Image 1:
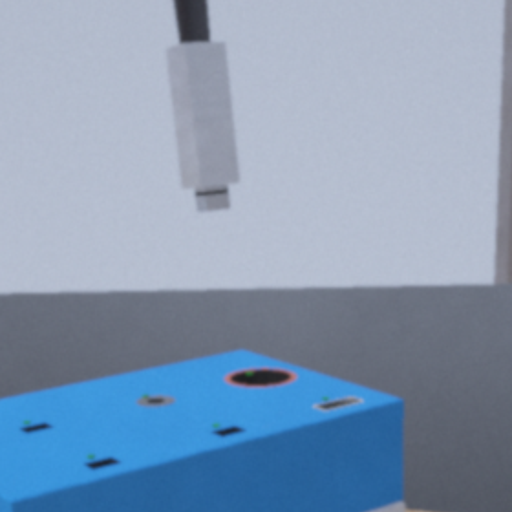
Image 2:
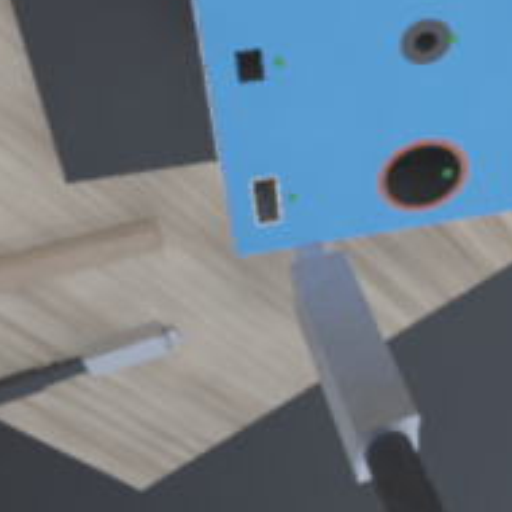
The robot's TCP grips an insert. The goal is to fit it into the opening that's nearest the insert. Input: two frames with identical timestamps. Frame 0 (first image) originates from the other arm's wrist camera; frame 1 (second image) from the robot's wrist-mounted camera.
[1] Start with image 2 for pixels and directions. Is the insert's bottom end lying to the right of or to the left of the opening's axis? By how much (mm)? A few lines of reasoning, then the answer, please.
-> Tip at (308, 256), opening at (249, 66)
Gap along the axis ≈ 52.1 mm
Pushed straight in, it lands at (262, 65)
Its miss has a component of 12.1 px to the right
Scale that way ≈ 5.33 px/mm
Offset = 12.1 / 5.33 = 2.3 mm
So: right, 2.3 mm

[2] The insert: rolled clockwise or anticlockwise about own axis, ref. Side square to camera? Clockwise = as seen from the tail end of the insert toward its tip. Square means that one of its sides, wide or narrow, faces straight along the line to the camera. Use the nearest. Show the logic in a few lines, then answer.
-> Across its tip, its midline runs from (294, 260) to (321, 253)
Square to the camera, that would run from (295, 262) to (321, 251)
So it's rolled about 12° clockwise
So: clockwise

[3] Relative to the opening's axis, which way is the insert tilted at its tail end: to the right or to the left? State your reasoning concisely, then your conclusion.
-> Tip at (308, 256)
30 mm back along its center line: (373, 414)
If it were straight, that would be at (347, 421)
The difference has a component of 26.6 px to the right
At about 7.92 px/mm, that's 26.6 / 7.92 = 3.4 mm
Its tail end leans asin(3.4 / 30) = 7° that way, so its tip points to the left
So: right
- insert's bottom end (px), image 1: (213, 210)
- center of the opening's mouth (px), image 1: (228, 431)
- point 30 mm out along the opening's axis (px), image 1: (223, 308)
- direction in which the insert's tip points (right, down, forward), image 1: [0.10, 0.96, 0.25]
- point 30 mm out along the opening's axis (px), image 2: (272, 165)
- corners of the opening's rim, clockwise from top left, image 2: (234, 51), (261, 48), (265, 80), (238, 83)
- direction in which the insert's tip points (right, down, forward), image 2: [-0.33, -0.62, 0.72]
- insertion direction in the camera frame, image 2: [-0.22, -0.64, 0.73]
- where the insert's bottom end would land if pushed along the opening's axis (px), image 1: (224, 429)
